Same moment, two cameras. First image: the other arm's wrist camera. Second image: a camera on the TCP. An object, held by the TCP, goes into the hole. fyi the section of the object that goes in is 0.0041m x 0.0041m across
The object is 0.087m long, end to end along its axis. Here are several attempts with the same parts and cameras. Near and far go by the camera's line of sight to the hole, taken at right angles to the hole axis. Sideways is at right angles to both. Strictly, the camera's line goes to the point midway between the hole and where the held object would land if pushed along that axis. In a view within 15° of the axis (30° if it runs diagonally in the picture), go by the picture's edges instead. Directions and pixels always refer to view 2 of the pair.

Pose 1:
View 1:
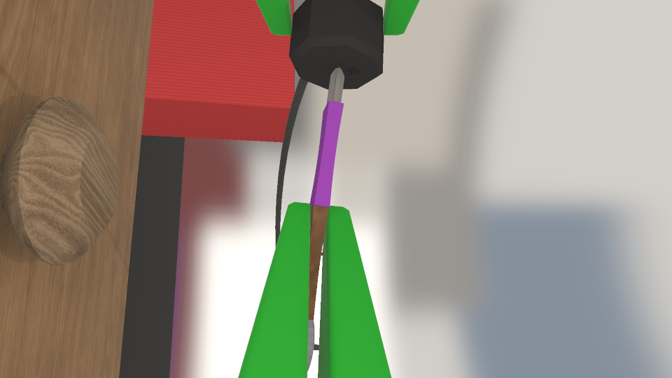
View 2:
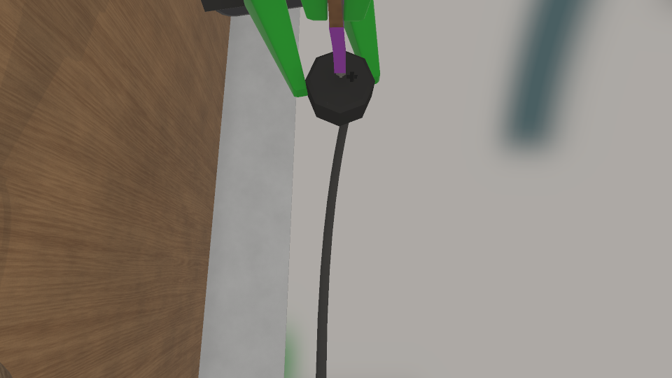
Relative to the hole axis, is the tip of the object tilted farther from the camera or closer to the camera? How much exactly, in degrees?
4.6° farther
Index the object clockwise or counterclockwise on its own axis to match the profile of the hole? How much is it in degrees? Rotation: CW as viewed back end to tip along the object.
0.0°
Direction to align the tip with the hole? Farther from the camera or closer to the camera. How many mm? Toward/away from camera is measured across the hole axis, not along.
0.0 mm
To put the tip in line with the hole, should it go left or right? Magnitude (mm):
4.7 mm right
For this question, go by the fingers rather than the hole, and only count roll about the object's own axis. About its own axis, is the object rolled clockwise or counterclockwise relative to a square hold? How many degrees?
0.1° counterclockwise
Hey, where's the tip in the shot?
[341, 75]
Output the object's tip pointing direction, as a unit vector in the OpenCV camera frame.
[0.04, 0.12, 0.99]

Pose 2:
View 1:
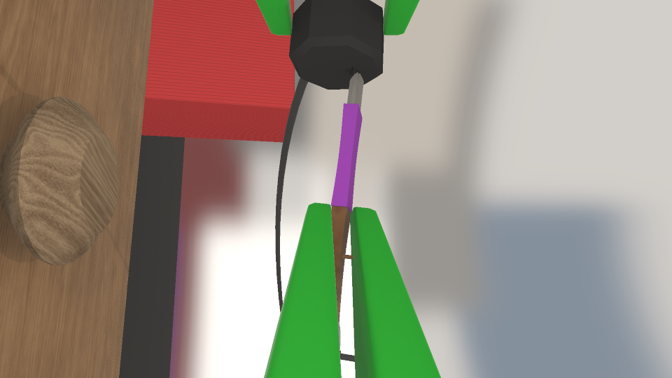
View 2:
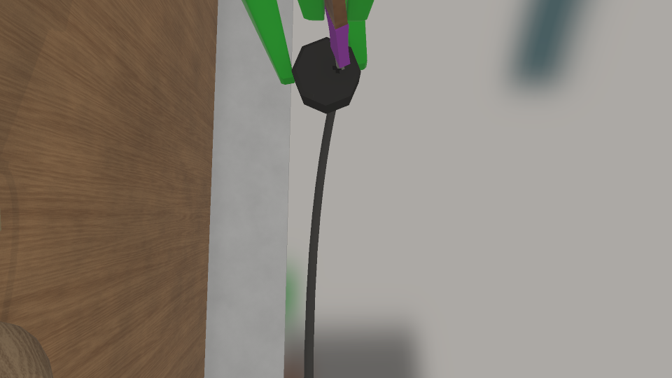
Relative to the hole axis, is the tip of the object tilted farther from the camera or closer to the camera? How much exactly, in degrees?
0.0°
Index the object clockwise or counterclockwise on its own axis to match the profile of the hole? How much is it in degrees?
23.7° clockwise
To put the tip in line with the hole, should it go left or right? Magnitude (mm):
1.5 mm left
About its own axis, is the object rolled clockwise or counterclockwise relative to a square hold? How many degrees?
23.7° counterclockwise
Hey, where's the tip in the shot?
[341, 67]
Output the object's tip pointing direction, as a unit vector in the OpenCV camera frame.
[0.05, 0.04, 1.00]

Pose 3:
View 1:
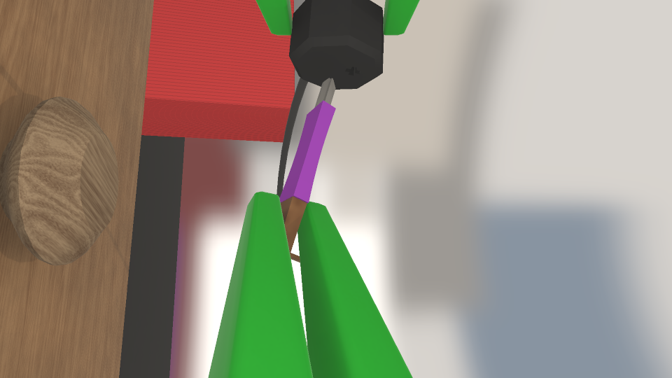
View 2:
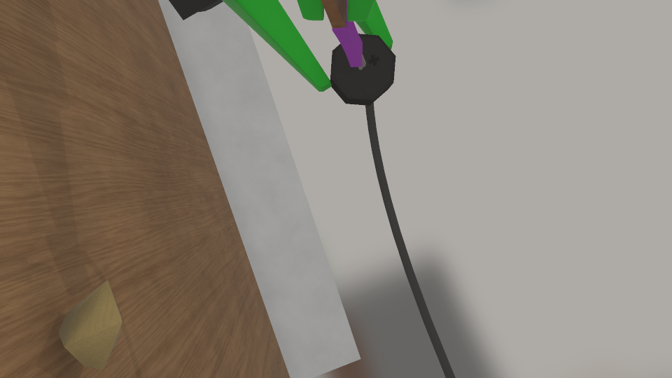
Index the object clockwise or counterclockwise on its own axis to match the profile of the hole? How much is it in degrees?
19.4° counterclockwise
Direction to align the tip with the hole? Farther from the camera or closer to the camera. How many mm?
5.6 mm farther
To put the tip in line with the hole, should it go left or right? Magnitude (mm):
3.5 mm right
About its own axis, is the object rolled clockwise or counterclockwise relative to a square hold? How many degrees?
0.7° clockwise
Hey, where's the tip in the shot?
[361, 66]
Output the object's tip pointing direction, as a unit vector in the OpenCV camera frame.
[0.22, 0.04, 0.97]

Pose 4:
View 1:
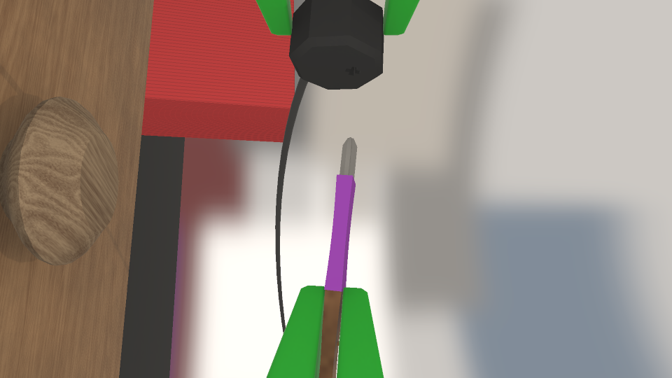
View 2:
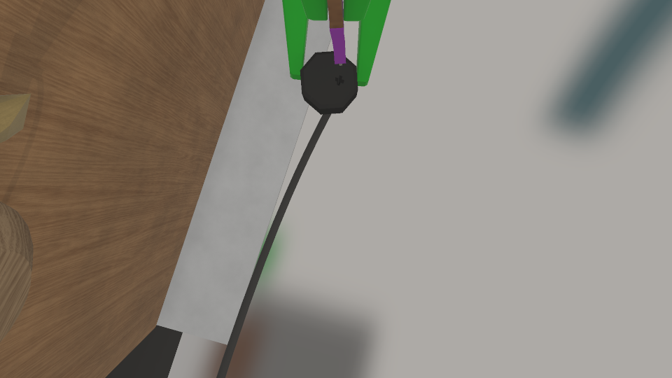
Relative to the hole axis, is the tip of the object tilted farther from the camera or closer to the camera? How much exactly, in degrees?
0.7° closer
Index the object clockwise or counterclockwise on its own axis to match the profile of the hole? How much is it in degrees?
21.0° clockwise
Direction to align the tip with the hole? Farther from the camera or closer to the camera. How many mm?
1.2 mm closer
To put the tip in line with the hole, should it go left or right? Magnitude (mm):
0.5 mm left
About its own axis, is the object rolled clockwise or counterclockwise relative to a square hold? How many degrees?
3.5° counterclockwise
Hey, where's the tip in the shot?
[340, 62]
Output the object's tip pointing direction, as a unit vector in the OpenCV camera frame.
[0.04, -0.01, 1.00]

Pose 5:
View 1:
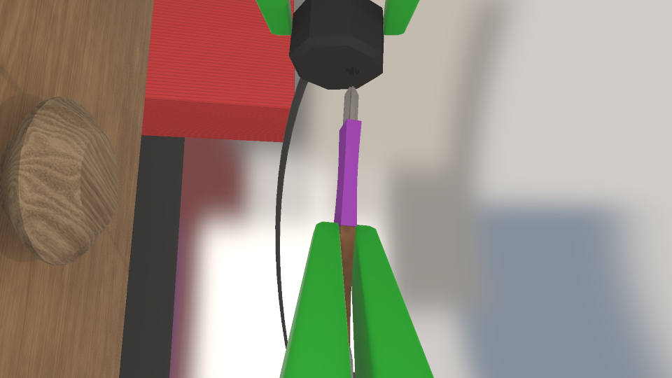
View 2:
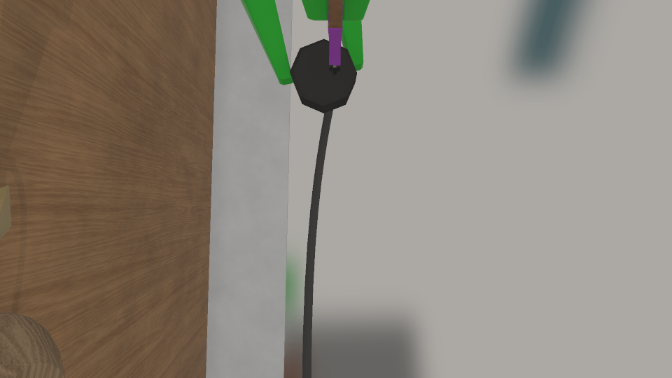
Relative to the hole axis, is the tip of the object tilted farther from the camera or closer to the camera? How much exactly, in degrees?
0.0°
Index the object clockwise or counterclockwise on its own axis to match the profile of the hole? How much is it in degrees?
0.0°
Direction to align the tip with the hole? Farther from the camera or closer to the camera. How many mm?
0.0 mm
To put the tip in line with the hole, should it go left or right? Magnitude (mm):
0.0 mm
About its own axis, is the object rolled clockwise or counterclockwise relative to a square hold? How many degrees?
0.0°
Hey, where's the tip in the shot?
[334, 64]
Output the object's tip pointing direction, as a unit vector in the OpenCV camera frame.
[-0.01, 0.01, 1.00]
